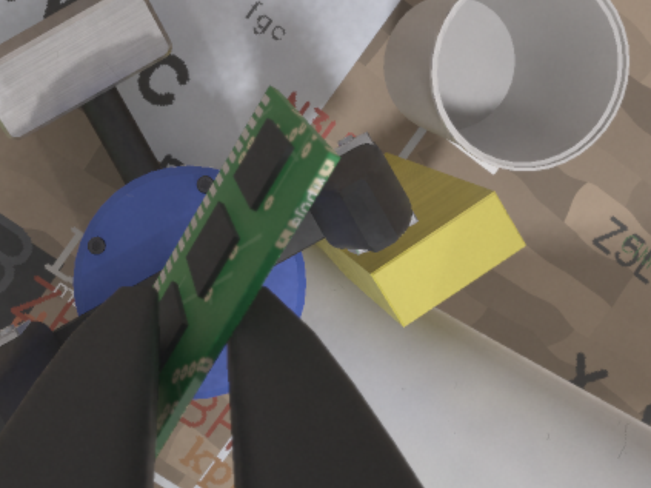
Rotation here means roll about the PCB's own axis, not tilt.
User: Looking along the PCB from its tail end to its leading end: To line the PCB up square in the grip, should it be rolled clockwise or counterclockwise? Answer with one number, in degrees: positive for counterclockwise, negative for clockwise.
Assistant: 29
